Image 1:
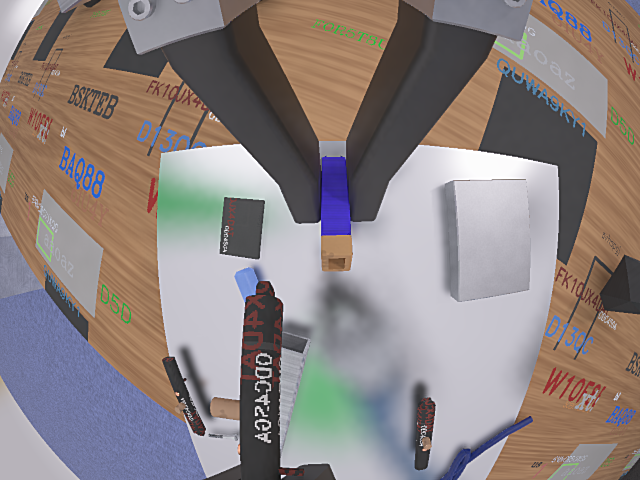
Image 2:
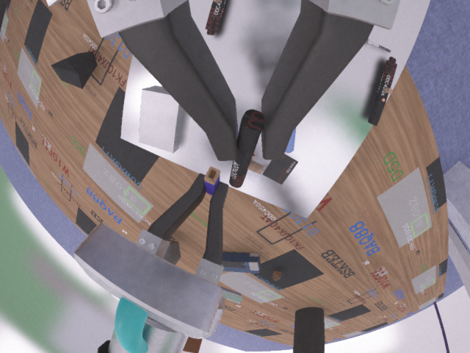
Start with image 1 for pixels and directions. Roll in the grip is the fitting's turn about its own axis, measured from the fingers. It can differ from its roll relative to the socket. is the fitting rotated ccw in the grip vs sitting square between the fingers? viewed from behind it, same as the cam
no
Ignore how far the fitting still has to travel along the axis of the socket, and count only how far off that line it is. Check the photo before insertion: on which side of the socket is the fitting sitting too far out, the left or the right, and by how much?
The left, 18.2 mm
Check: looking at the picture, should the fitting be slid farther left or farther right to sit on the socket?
Farther right
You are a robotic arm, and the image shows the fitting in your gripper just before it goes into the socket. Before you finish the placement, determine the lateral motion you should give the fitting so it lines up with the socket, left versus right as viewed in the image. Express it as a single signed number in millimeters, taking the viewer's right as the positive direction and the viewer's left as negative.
+18.2 mm
